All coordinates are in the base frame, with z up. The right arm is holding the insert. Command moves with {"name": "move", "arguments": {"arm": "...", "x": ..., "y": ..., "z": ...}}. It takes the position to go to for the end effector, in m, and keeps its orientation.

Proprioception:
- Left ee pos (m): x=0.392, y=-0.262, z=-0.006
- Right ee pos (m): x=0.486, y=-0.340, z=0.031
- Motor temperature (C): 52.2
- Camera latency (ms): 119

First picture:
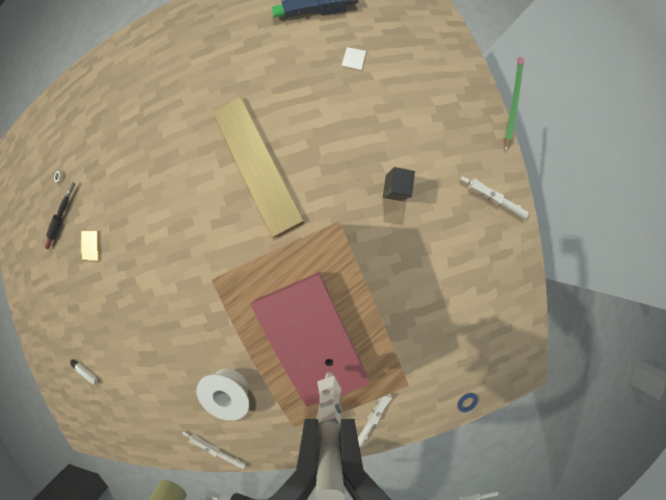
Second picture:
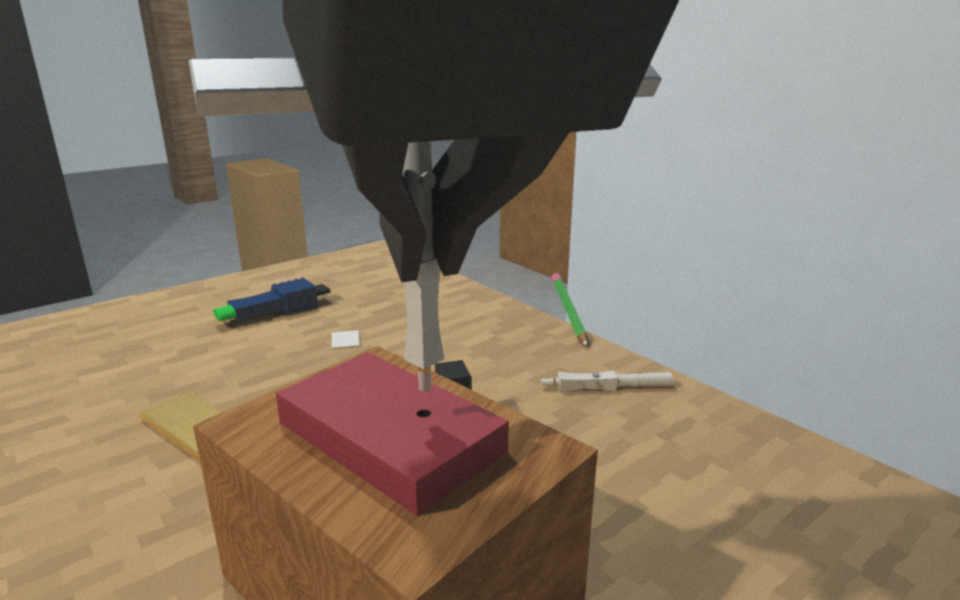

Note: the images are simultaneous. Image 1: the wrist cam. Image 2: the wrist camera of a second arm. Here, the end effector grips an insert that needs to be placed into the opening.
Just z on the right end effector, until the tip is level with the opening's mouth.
{"name": "move", "arguments": {"arm": "right", "x": 0.486, "y": -0.340, "z": 0.021}}
